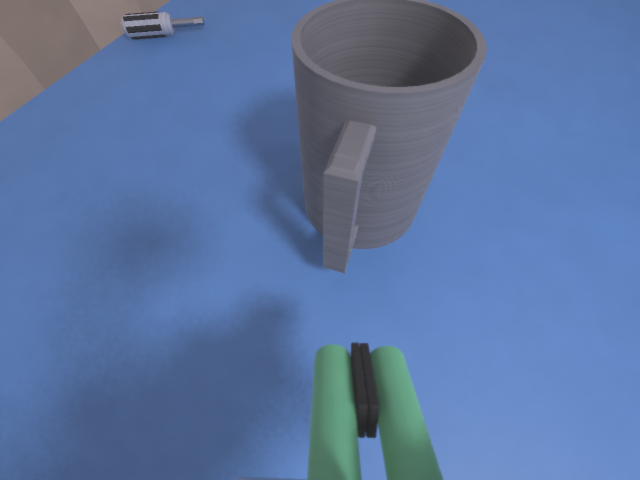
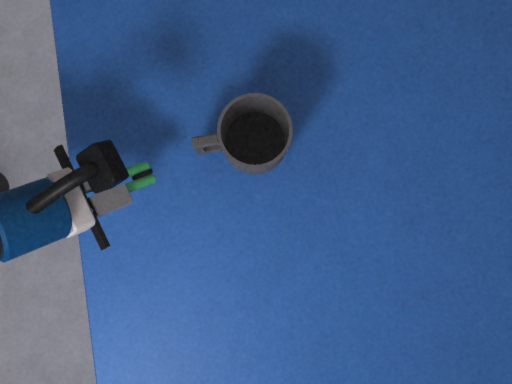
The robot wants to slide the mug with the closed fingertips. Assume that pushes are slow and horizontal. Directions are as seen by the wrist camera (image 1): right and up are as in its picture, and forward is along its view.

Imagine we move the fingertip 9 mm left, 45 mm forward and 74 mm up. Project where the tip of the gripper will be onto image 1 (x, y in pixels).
(324, 148)

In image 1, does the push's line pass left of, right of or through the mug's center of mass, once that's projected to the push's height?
Left of it

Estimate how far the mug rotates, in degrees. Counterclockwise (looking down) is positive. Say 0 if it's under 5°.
-13

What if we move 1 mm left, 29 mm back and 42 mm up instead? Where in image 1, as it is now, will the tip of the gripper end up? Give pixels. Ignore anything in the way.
(372, 198)

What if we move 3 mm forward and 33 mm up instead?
(357, 239)

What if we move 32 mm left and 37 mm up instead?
(248, 226)

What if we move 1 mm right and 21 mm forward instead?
(355, 333)

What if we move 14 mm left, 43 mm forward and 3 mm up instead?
(312, 310)
